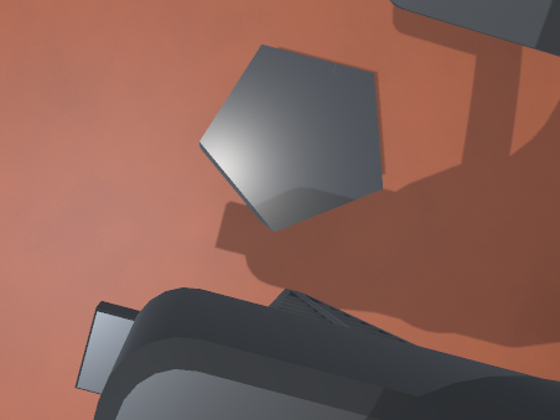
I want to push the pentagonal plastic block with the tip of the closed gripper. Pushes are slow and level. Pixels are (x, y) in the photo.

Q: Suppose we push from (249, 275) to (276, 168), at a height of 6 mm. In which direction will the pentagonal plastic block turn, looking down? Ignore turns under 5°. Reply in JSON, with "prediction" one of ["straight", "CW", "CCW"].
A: {"prediction": "straight"}
